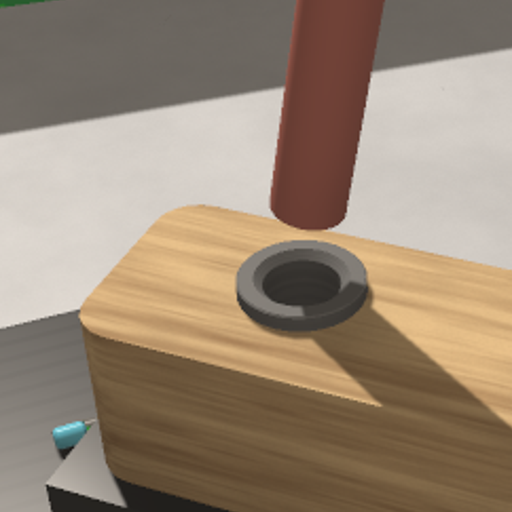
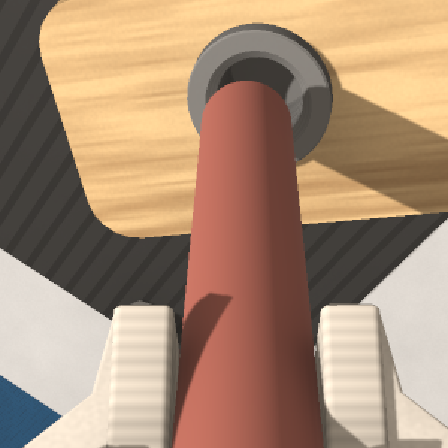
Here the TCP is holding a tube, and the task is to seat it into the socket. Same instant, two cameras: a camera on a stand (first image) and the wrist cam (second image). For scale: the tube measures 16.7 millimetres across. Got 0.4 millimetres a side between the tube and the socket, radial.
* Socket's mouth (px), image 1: [301, 276]
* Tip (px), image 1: [307, 207]
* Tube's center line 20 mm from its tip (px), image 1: [320, 129]
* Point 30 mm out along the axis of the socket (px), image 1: [296, 161]
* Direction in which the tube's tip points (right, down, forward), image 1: [-0.16, 0.75, 0.64]
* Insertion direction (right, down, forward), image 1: [0.00, 0.78, 0.62]
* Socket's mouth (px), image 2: [258, 104]
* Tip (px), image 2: [246, 125]
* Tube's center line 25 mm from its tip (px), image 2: [246, 183]
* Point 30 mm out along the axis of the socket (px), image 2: [233, 174]
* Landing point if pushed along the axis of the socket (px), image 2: [259, 88]
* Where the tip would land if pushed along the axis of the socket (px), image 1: [310, 269]
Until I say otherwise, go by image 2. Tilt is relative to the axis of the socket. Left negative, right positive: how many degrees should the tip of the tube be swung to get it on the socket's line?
7°
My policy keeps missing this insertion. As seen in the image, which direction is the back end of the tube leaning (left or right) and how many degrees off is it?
Right, 7 degrees
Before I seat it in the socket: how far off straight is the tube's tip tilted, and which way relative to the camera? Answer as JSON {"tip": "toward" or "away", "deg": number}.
{"tip": "away", "deg": 6}
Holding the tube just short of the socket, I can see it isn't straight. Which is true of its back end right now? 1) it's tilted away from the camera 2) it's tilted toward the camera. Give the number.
2
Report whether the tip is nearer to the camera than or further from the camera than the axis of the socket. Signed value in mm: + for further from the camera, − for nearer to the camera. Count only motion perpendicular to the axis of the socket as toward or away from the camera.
-3.1
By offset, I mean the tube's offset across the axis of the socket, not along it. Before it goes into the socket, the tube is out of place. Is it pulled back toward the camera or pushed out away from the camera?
Pulled back
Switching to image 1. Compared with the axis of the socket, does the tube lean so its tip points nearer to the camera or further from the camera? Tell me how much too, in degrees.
3° further
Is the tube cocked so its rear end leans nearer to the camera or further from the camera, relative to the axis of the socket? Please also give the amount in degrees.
3° nearer
